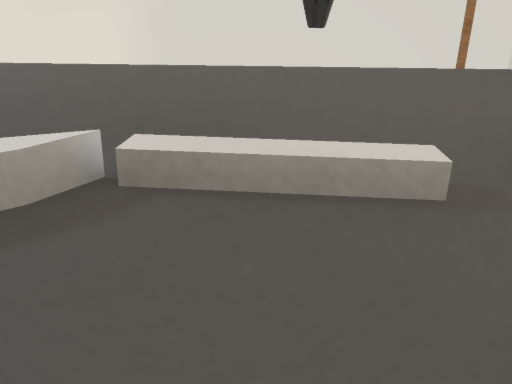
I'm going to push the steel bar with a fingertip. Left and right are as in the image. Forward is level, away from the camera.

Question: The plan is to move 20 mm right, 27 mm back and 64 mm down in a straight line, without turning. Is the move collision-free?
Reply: Yes
